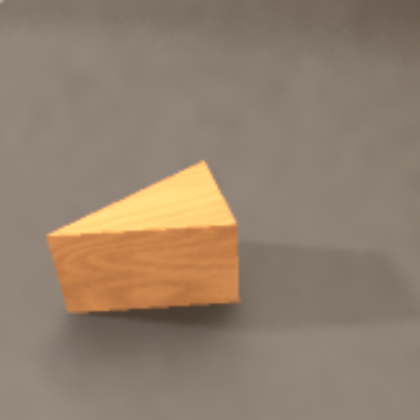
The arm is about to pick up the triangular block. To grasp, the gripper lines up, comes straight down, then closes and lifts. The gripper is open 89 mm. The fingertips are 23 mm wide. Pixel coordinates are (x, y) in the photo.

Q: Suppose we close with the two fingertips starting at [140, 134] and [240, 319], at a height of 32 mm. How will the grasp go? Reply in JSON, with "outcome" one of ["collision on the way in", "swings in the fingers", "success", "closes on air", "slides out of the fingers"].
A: {"outcome": "success"}
